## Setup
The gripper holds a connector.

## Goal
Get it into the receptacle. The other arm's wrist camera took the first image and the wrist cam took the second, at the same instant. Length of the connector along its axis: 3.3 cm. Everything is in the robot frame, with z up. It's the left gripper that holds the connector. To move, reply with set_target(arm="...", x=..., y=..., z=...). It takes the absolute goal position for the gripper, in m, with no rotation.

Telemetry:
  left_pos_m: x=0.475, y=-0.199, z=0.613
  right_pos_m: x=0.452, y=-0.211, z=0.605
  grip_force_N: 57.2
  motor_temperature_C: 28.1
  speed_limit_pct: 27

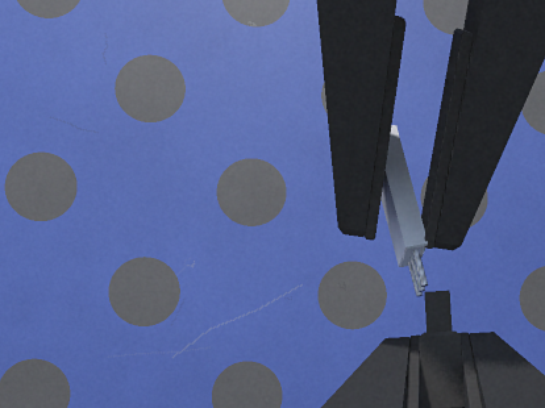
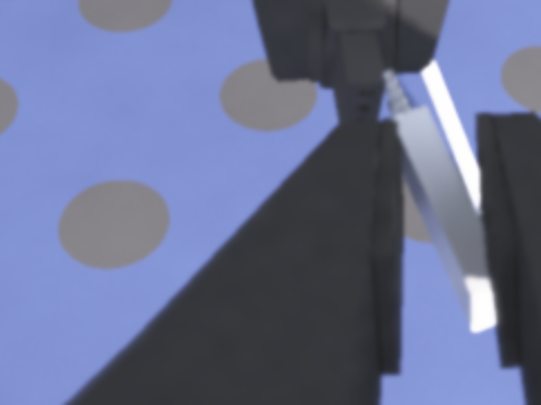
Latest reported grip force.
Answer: 57.2 N
